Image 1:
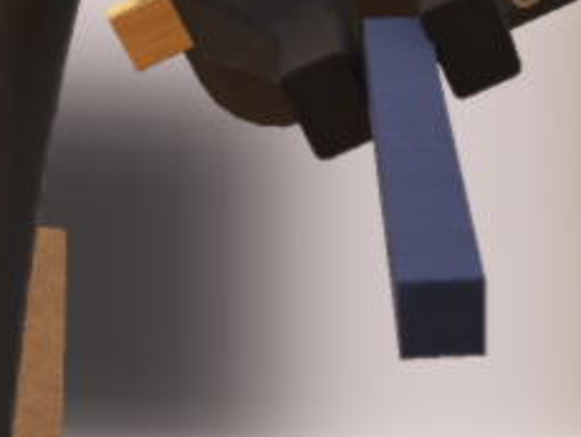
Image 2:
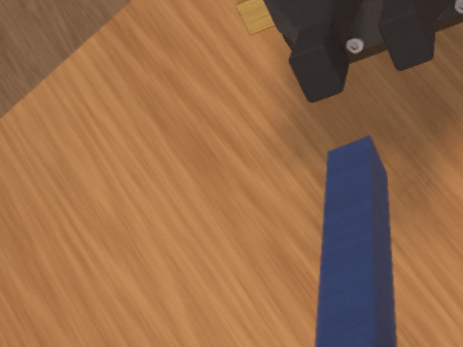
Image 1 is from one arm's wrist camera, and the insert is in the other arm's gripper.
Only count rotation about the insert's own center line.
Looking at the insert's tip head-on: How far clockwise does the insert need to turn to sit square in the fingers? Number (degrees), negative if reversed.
-23
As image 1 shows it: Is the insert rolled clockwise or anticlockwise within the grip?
Clockwise
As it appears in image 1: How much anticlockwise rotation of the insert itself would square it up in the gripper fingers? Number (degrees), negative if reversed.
23
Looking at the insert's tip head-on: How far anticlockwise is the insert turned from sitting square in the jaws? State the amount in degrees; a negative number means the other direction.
-23
